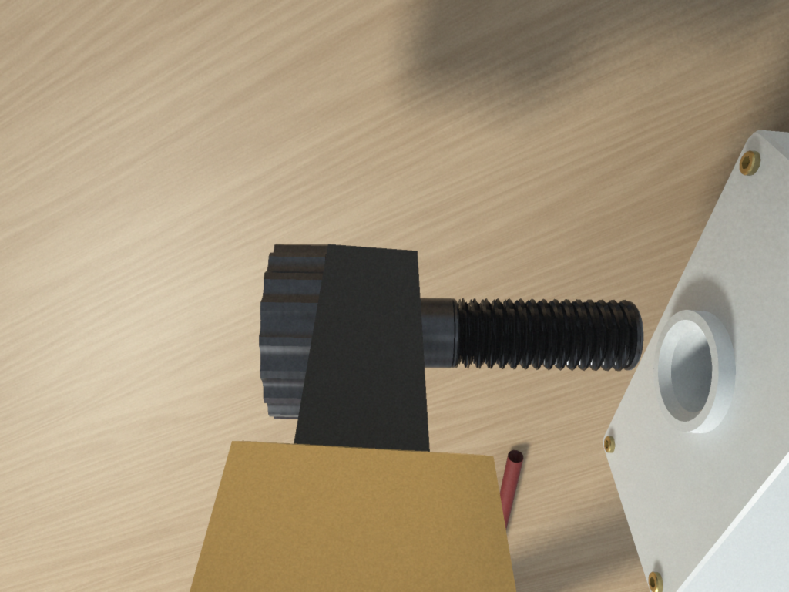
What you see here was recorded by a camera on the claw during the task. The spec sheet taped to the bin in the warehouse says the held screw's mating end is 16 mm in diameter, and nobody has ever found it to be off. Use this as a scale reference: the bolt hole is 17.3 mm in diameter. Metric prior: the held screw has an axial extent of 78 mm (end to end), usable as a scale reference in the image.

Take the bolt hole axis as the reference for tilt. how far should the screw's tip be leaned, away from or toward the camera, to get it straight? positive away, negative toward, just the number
+3°
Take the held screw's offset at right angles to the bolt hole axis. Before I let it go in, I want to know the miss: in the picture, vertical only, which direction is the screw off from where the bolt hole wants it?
Up
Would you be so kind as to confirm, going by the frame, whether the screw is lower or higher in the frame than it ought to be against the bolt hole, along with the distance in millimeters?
Higher, 6.7 mm
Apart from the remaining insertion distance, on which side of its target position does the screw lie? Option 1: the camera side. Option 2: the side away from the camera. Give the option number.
2
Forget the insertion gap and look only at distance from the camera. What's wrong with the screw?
Too far from the camera.
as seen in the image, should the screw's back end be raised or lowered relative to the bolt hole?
it should be raised.
